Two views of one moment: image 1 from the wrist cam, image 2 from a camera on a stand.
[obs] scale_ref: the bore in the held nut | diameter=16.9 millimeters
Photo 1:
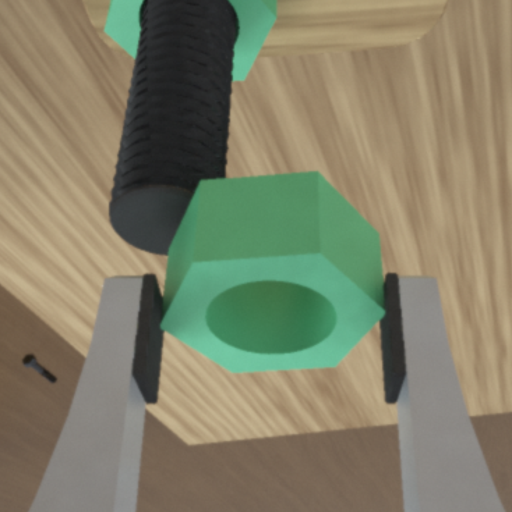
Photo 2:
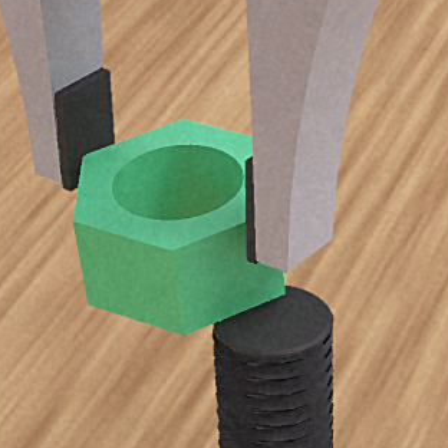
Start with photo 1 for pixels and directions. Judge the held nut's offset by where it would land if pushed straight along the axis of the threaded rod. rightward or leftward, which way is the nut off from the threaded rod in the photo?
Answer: rightward
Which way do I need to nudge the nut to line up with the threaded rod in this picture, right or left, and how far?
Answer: Left, 15.0 mm
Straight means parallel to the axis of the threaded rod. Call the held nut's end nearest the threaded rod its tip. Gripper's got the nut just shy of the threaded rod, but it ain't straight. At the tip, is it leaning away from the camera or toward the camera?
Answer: Away
